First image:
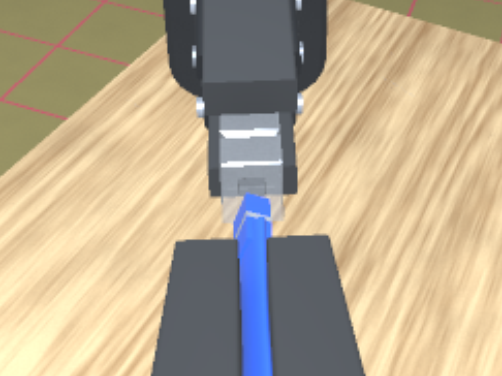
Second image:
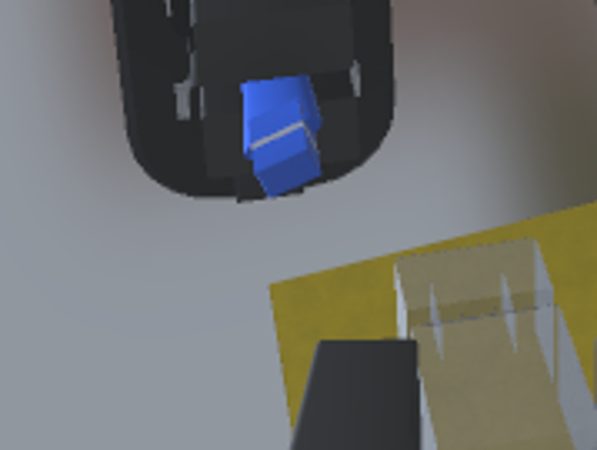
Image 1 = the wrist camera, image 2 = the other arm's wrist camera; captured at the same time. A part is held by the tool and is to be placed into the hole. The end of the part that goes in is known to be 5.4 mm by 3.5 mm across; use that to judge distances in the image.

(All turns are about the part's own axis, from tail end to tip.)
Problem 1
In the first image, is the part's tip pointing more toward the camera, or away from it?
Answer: away
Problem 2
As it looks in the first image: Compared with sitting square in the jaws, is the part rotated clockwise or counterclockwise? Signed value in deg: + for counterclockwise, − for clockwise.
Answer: -21
